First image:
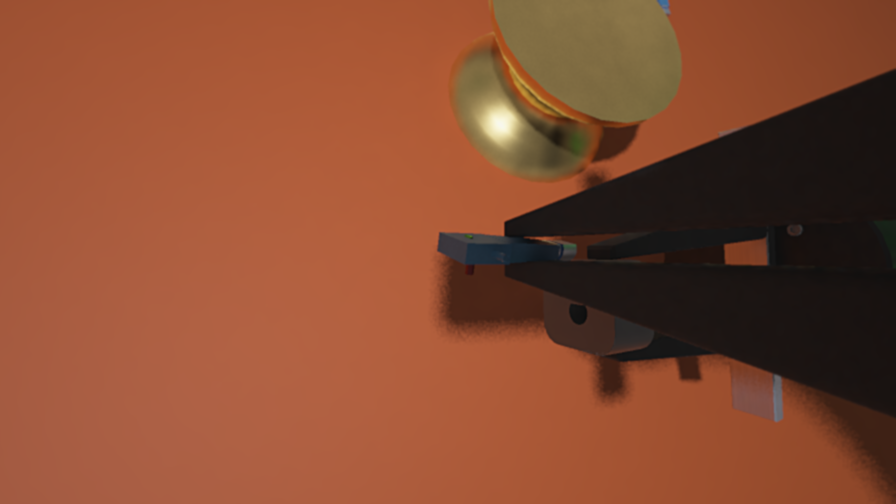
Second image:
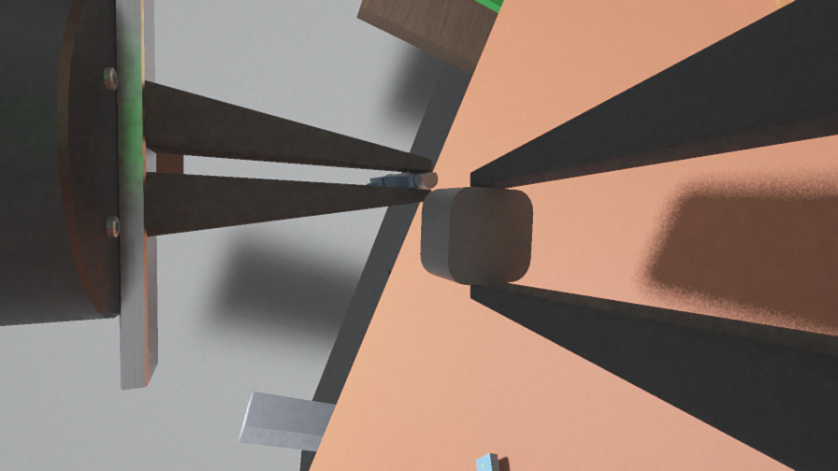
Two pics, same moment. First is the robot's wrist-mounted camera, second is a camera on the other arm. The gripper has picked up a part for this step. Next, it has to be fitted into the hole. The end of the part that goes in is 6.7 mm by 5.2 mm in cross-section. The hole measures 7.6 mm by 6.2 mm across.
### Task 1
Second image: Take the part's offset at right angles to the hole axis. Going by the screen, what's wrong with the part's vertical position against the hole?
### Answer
It's high
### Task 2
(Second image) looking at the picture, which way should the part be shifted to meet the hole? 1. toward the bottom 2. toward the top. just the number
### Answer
1
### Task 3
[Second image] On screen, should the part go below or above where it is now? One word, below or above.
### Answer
below
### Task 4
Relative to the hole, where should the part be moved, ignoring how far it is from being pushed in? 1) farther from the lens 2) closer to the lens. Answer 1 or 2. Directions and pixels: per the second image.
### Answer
1
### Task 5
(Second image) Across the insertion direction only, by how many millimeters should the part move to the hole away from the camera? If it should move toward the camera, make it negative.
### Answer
+5.8 mm
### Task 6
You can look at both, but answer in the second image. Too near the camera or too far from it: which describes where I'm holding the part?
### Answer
Too near the camera.
